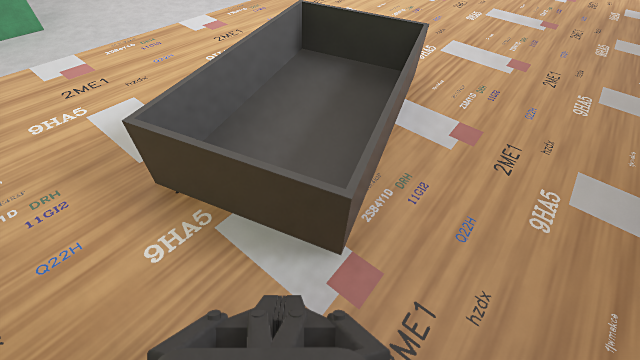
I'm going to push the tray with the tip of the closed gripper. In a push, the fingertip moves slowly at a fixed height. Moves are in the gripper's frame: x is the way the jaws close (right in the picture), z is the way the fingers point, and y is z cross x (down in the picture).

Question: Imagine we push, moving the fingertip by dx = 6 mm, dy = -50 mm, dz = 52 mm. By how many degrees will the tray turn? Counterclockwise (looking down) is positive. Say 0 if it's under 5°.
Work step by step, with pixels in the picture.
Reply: The push goes from (282, 317) to (301, 187).
In the picture, it goes mostly up.
The center of mass is at (314, 100). Projected to the push's height, it's at (314, 106).
The push's line passes through the center of mass.
Pushing up, through the center of mass, slides it with almost no turn.
Answer: 0

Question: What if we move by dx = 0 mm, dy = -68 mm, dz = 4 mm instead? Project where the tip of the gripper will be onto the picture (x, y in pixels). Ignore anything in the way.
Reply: (284, 155)
